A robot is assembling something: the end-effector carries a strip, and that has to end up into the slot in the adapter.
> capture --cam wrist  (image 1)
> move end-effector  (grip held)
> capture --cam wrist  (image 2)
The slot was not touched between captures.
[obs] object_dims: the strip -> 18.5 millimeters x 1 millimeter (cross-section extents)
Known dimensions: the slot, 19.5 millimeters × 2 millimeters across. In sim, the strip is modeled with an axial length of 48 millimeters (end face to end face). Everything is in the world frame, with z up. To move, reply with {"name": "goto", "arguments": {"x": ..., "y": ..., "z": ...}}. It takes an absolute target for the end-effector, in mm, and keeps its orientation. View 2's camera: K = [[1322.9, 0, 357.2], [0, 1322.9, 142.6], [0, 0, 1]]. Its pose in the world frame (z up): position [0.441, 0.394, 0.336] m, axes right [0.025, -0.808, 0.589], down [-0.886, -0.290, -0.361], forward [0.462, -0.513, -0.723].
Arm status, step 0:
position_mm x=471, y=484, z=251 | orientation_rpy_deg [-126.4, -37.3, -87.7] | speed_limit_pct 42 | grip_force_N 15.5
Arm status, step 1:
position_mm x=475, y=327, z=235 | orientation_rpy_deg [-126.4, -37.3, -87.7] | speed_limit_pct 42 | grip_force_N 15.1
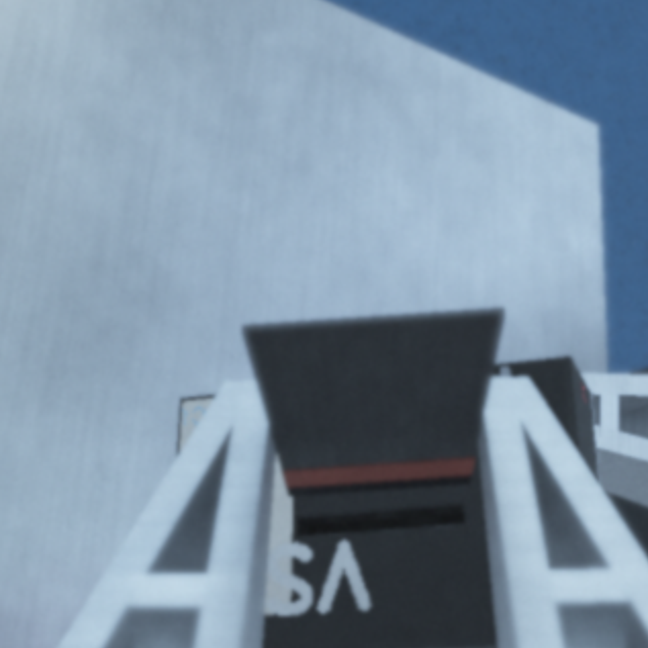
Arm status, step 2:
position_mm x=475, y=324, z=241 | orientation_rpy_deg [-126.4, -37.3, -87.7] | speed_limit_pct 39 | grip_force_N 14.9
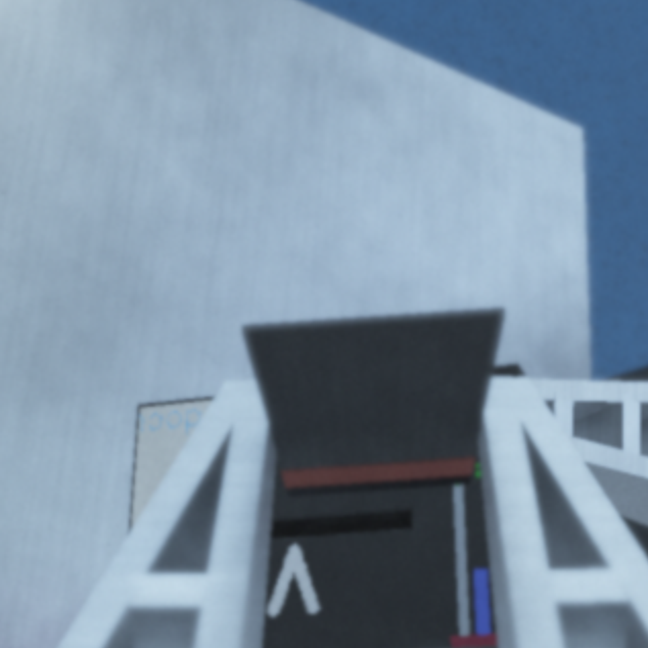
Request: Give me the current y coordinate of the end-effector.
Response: 324

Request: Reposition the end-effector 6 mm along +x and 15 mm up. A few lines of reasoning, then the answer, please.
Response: Now at x=475, y=324, z=241
Move by x=6, y=0, z=15
x: 475 + 6 = 481
y: 324 + 0 = 324
z: 241 + 15 = 256
=> {"name": "goto", "arguments": {"x": 481, "y": 324, "z": 256}}

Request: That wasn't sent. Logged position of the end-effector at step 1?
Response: x=475, y=327, z=235
